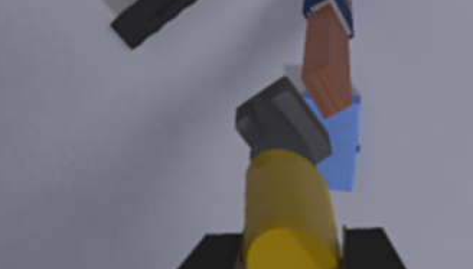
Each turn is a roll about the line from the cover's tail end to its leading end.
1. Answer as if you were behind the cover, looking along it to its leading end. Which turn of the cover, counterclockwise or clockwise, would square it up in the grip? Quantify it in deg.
31 degrees clockwise
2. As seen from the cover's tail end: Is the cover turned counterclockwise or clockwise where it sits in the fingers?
counterclockwise
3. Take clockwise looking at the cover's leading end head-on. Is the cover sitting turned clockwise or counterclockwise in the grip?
clockwise
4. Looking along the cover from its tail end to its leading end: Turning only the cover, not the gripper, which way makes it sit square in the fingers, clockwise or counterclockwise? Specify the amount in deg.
31 degrees clockwise
